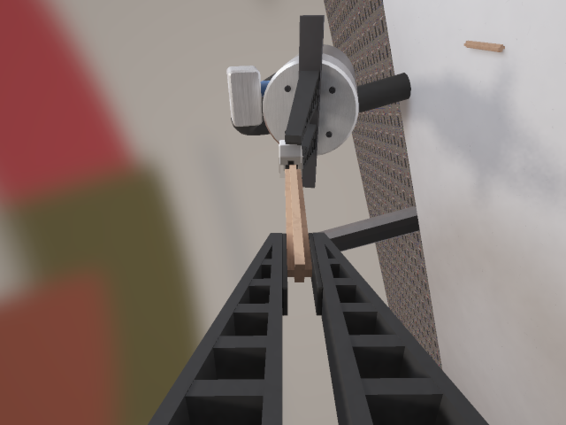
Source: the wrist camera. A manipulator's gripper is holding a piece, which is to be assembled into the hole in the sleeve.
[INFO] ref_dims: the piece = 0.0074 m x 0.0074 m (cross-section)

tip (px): (292, 172)
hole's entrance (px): (290, 167)
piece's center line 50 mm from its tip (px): (297, 237)
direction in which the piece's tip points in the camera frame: [0.00, -0.55, 0.83]
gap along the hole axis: 1.37 cm
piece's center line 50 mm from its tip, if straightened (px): (297, 237)
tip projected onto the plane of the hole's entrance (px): (291, 160)
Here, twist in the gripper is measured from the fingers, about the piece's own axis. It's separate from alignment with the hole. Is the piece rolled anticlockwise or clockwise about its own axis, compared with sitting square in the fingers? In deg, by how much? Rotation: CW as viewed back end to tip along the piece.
0.0°
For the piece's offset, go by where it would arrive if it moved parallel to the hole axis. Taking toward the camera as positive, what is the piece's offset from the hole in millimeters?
4.2 mm
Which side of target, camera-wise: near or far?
Near.
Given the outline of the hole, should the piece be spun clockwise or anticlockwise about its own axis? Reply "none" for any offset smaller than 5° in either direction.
none
